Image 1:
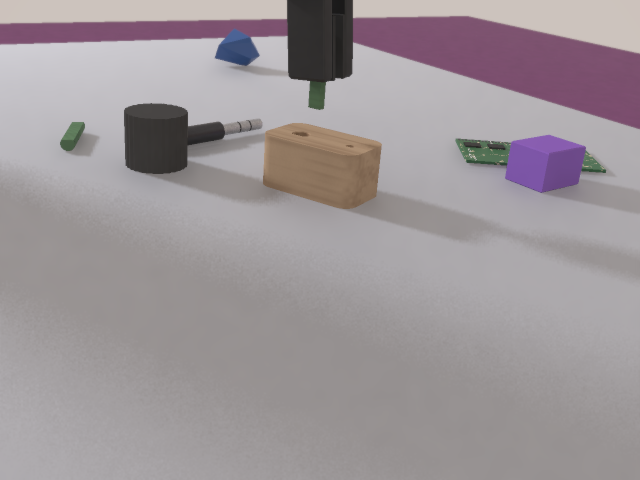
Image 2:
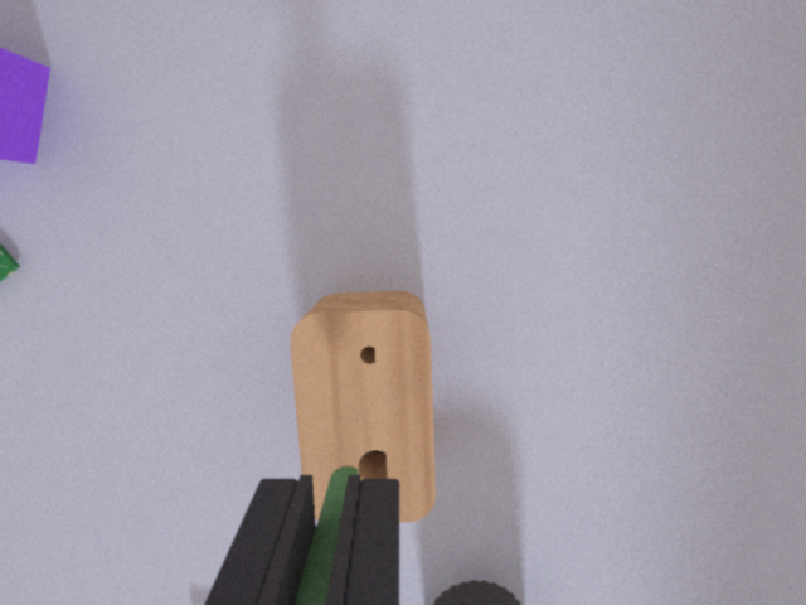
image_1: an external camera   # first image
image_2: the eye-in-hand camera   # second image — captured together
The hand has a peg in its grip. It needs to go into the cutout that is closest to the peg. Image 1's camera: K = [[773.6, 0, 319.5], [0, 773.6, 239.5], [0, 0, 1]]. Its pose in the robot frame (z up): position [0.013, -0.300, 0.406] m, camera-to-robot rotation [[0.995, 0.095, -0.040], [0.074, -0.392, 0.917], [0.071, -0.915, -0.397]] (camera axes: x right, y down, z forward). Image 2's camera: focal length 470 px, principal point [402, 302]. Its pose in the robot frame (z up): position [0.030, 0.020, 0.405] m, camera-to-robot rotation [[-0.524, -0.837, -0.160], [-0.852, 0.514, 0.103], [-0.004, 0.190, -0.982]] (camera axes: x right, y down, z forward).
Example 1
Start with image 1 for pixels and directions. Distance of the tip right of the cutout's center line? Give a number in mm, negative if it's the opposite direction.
6
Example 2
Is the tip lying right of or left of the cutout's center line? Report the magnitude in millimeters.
right, 6 mm
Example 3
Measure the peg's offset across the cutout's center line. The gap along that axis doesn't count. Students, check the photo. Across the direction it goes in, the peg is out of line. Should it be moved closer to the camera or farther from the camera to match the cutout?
Closer
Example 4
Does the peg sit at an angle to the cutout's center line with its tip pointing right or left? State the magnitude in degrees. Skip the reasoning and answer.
0°
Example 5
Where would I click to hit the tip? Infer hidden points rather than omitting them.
[316, 107]
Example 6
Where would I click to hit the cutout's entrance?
[301, 134]
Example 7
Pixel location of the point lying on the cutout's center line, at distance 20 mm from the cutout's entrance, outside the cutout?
[304, 92]
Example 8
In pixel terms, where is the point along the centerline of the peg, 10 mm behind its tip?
[317, 86]
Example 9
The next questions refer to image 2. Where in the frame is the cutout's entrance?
[375, 467]
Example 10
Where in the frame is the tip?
[347, 482]
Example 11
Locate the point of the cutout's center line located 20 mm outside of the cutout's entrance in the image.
[369, 523]
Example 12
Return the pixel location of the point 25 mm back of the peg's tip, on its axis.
[328, 575]
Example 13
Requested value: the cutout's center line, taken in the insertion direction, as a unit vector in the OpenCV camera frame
[0.00, -0.19, 0.98]
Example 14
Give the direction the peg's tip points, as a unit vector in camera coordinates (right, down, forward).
[0.00, -0.19, 0.98]
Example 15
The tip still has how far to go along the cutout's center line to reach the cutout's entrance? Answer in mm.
13 mm
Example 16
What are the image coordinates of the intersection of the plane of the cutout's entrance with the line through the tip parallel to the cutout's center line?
[354, 451]
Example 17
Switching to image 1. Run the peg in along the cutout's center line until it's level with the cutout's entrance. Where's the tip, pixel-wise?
[314, 133]
